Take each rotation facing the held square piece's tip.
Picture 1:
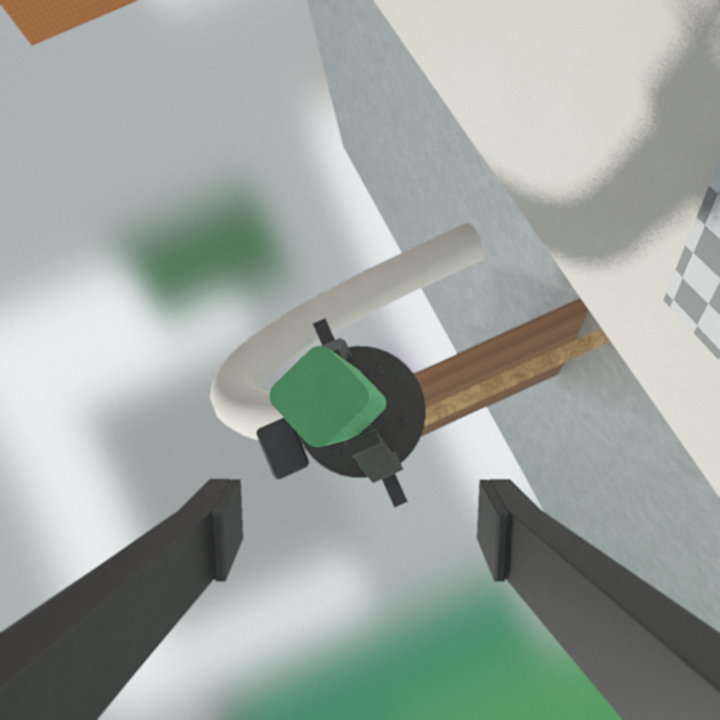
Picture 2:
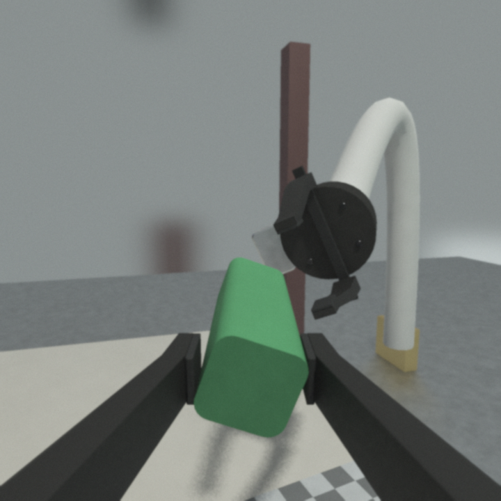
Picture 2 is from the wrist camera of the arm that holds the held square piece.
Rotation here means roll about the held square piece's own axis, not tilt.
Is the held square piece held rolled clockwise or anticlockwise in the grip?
anticlockwise
